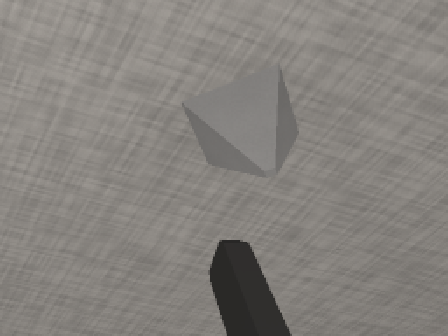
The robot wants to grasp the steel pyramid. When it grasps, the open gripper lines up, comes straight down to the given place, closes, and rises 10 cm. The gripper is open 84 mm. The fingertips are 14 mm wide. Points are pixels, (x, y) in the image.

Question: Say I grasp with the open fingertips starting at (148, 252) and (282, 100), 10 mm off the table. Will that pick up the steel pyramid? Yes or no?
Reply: No
